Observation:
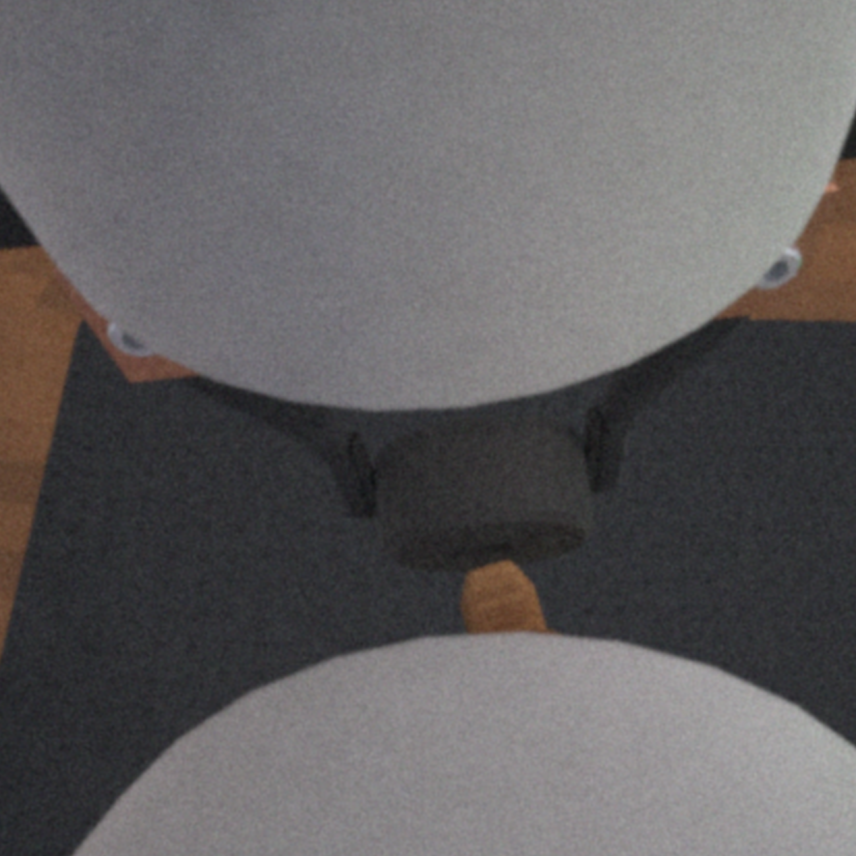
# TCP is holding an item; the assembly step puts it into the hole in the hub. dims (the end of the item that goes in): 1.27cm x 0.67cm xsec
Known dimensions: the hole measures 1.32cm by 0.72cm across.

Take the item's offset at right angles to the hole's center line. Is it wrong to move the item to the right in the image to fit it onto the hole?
Yes
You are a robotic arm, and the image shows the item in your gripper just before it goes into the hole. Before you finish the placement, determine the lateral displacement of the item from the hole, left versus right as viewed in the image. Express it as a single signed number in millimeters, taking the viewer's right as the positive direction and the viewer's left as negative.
+2 mm
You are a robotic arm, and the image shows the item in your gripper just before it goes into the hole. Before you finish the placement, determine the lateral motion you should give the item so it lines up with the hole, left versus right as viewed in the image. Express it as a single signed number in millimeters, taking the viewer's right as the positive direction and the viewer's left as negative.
-2 mm
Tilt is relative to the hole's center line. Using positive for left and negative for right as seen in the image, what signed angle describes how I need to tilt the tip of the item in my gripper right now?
-9°
